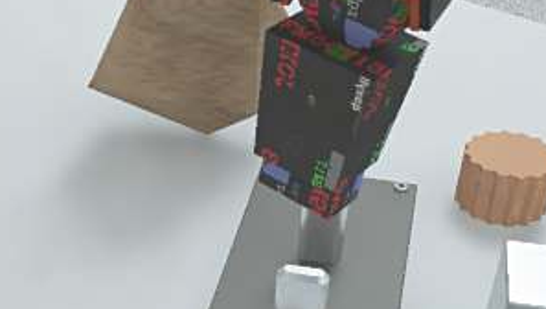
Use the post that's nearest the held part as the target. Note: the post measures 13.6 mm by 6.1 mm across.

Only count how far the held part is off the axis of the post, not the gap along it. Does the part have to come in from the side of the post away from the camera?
No

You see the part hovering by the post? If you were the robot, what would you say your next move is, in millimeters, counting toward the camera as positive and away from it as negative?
-2.3 mm

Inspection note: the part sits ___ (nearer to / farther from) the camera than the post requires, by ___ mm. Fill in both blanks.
Nearer to, 2.3 mm

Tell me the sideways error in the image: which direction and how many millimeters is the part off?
Left, 1.4 mm

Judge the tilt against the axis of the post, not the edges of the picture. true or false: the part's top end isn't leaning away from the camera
true

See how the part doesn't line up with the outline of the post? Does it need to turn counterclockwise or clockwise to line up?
counterclockwise

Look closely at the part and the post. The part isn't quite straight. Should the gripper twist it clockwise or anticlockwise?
anticlockwise

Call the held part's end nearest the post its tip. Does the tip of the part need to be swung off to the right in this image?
Yes.

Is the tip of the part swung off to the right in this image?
No.
